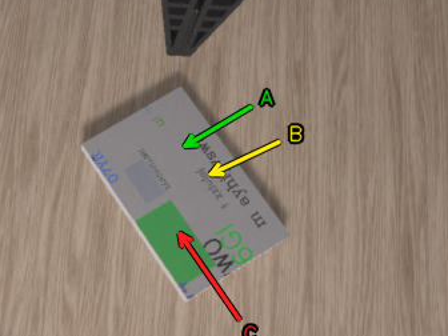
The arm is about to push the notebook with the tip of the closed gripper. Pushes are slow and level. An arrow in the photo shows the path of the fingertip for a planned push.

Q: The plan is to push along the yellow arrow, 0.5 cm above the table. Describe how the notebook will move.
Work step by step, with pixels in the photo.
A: The push goes from (278, 142) to (211, 174).
In the photo, it goes mostly left.
The center of mass is at (182, 191).
The push's line passes through the center of mass.
Pushing left, through the center of mass, slides it with almost no turn.
Answer: It slides along with almost no turn.
